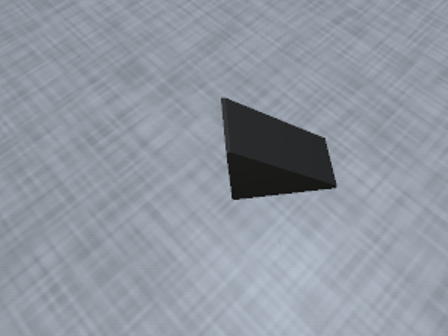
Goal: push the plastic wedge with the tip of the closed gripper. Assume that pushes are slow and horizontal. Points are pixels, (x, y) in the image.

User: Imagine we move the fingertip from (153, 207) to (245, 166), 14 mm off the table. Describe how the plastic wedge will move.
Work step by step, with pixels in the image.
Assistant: In the image, it goes mostly right.
The center of mass is at (265, 155).
The push's line passes through the center of mass.
Pushing right, through the center of mass, slides it with almost no turn.
Answer: It slides along with almost no turn.
